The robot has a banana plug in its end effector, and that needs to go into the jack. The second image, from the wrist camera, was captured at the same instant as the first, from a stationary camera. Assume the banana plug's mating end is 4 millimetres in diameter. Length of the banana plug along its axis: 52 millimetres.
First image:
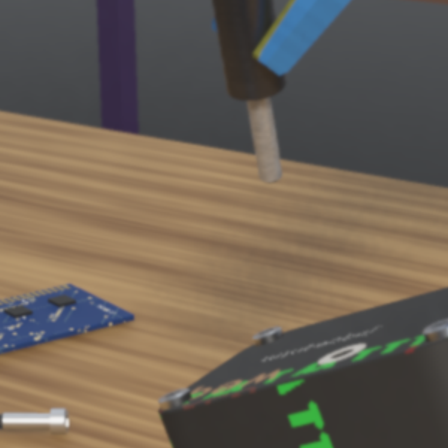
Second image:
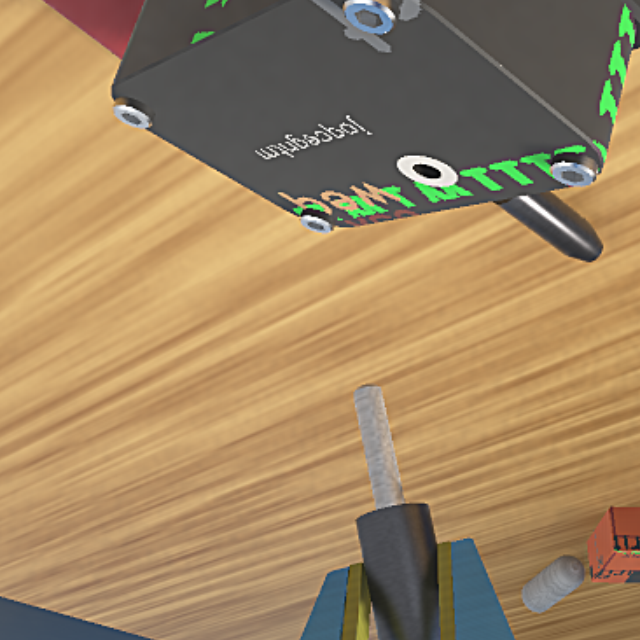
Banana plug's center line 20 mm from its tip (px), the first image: [254, 75]
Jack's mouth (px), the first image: [341, 354]
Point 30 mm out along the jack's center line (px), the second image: [371, 362]
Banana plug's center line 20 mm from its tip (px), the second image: [395, 528]
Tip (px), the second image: [366, 387]
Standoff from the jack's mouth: 33.3 mm
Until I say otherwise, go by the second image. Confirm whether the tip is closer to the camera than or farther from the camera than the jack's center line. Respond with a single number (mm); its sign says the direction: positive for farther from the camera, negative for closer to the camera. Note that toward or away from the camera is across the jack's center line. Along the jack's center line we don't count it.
0.9
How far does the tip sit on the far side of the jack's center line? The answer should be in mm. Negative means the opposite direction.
0.9
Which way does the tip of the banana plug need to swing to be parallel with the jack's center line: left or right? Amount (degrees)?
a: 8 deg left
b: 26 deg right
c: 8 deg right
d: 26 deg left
b
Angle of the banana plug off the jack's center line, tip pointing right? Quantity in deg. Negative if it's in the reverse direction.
-26
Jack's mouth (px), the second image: [427, 171]
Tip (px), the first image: [271, 179]
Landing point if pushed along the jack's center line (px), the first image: [337, 356]
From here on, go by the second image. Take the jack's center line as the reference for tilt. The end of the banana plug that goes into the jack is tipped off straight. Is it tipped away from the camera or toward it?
away
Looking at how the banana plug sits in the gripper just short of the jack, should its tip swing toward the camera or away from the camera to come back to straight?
Its tip should swing 8° toward the camera.
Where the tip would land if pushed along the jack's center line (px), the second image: [428, 174]
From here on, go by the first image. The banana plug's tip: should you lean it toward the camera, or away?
toward
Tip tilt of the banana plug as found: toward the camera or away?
As found, the tip is tilted 26° away from the camera.
